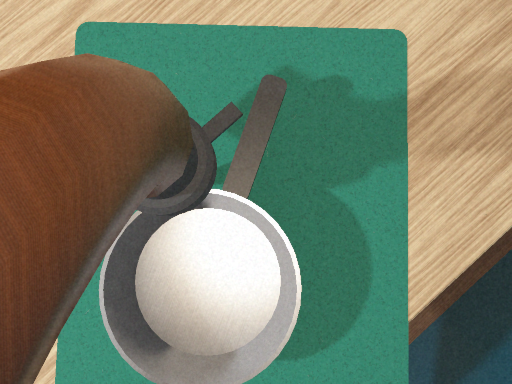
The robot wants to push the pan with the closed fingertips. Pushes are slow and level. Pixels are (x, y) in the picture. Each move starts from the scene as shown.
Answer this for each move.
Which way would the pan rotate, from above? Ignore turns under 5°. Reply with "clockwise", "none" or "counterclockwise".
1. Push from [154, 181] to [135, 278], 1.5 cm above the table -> counterclockwise
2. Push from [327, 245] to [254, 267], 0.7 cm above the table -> none
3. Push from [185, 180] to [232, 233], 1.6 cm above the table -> clockwise
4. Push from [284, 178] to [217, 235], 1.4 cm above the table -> counterclockwise
